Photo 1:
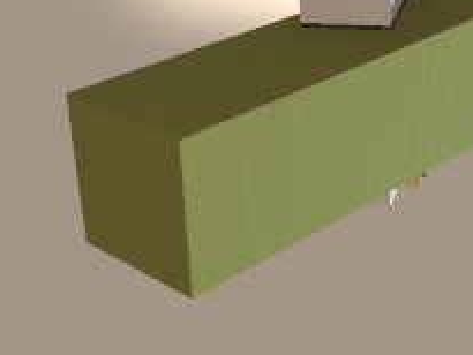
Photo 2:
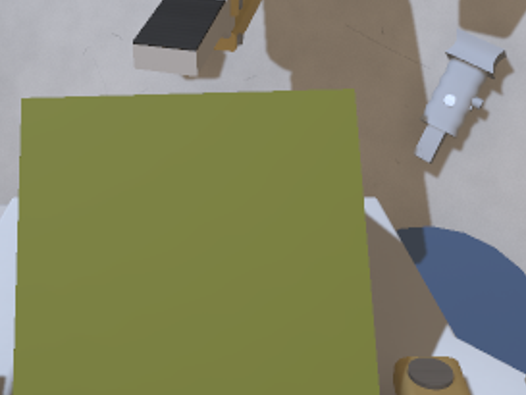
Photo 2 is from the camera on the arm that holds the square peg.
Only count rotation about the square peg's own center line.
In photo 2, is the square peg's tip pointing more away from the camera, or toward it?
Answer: Away
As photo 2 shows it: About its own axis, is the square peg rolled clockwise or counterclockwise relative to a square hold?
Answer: Counterclockwise
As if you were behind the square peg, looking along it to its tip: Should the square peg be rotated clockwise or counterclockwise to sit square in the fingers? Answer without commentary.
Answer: Clockwise
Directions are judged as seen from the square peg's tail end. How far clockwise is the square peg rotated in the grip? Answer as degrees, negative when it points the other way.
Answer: -2
